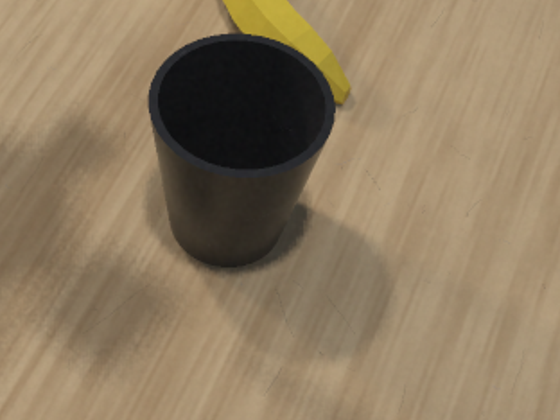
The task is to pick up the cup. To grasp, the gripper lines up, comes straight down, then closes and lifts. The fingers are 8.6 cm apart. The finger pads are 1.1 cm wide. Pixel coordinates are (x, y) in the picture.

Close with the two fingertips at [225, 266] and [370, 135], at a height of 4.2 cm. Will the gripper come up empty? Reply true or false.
true
